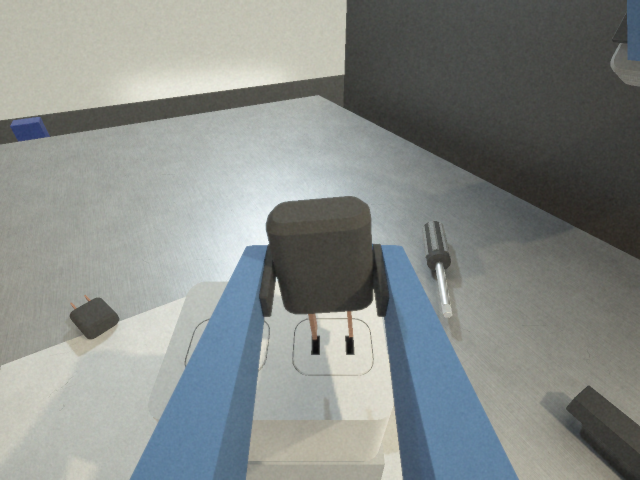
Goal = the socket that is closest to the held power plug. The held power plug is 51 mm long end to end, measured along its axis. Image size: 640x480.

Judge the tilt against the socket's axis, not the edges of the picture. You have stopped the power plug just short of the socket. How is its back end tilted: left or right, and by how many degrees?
Left, 6°
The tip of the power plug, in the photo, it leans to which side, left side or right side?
right
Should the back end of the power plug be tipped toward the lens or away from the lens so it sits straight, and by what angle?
Toward the lens, 8°
